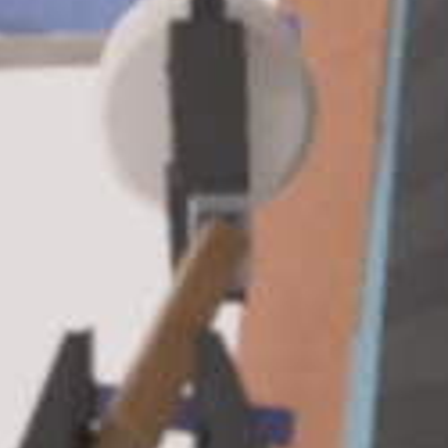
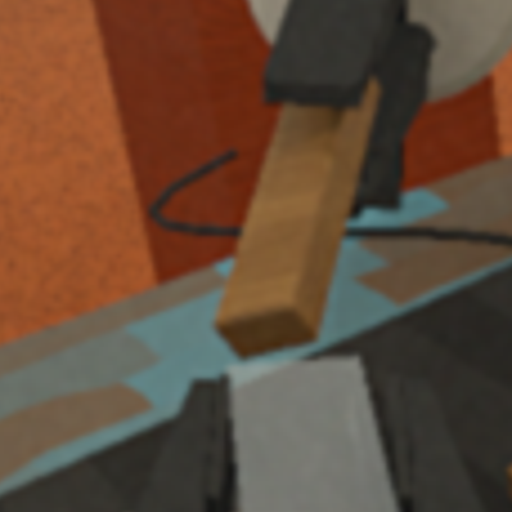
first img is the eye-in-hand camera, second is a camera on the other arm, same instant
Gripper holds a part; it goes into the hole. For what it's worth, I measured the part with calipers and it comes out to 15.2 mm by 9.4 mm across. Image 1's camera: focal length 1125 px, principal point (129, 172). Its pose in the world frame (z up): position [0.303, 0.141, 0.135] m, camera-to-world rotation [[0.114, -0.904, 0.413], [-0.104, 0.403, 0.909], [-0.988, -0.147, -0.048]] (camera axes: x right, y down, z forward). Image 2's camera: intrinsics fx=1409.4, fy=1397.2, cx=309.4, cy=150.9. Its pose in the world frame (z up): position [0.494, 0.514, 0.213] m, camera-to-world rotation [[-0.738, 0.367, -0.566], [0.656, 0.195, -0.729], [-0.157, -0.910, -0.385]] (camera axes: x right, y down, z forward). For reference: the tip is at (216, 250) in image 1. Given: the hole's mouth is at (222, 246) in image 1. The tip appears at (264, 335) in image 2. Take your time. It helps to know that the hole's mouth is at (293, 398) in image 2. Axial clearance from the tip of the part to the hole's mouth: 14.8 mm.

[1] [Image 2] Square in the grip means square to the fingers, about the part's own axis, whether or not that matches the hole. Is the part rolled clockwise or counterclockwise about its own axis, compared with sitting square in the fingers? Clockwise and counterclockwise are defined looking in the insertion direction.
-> Clockwise
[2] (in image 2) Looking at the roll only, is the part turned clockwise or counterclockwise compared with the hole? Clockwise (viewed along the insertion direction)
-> Clockwise
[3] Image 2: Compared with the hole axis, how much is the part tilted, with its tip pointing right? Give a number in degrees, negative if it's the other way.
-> -19
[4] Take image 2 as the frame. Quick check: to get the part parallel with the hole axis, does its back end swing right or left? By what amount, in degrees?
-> 19° left
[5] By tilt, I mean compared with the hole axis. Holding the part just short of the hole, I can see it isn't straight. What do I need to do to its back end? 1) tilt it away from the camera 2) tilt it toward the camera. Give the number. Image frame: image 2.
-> 1
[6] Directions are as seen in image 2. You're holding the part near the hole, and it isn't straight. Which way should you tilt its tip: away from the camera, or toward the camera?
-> toward
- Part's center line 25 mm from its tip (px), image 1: (183, 319)
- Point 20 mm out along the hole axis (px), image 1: (225, 272)
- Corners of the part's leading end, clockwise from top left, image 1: (215, 216), (249, 237), (217, 283), (184, 262)
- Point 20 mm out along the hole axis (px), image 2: (281, 324)
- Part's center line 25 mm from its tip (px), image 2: (295, 225)
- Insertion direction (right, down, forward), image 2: [0.11, 0.43, -0.89]
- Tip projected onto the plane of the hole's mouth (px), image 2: (272, 390)
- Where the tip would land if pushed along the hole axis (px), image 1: (214, 232)
